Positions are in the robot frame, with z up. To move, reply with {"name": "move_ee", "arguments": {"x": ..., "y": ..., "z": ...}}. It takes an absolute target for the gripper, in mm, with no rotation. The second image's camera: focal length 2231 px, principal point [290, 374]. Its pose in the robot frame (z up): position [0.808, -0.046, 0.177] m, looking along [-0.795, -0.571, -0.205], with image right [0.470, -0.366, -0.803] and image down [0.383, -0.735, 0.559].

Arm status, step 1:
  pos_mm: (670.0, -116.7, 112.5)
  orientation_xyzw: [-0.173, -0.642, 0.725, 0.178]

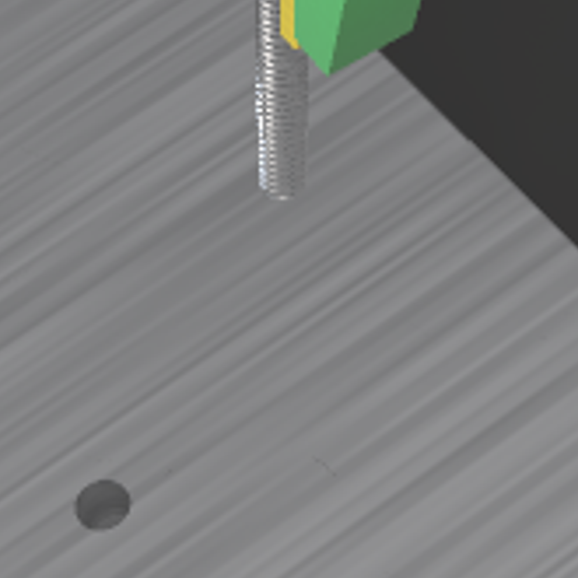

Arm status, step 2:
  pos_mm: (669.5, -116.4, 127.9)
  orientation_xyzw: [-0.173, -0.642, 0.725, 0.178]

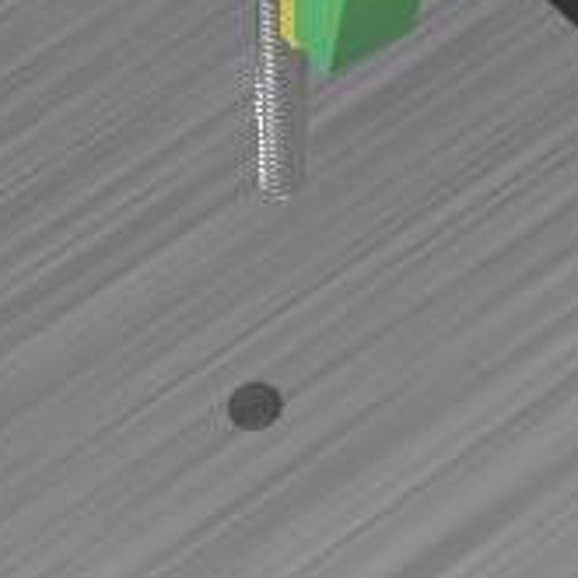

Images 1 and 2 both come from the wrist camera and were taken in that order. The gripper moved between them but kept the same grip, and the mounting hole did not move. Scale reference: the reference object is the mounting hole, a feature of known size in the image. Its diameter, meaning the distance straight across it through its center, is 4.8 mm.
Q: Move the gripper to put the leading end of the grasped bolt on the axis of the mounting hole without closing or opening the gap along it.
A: {"name": "move_ee", "arguments": {"x": 675.3, "y": -119.2, "z": 138.2}}
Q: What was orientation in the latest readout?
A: [-0.173, -0.642, 0.725, 0.178]
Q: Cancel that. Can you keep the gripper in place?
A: {"name": "move_ee", "arguments": {"x": 669.5, "y": -116.4, "z": 127.9}}
